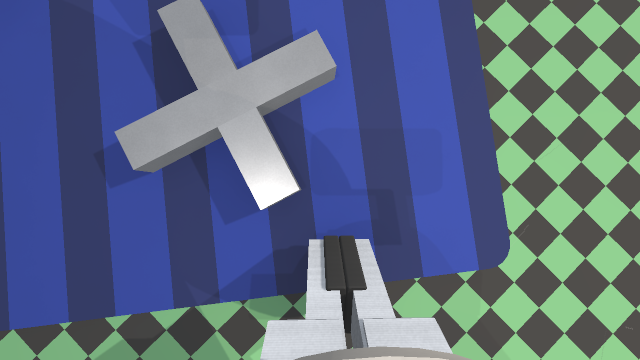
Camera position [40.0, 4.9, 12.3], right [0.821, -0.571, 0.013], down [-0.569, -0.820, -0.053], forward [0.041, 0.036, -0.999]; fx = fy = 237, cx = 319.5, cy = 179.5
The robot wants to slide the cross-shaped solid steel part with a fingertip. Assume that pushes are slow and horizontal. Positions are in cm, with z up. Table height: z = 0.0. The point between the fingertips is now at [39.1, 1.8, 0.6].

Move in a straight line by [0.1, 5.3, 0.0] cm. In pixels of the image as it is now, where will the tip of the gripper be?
[278, 165]

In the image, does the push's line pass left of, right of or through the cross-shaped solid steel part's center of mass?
Through it

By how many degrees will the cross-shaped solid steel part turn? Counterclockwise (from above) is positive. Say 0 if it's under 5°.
0

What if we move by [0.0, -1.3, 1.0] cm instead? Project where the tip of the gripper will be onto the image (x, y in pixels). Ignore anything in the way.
[357, 286]
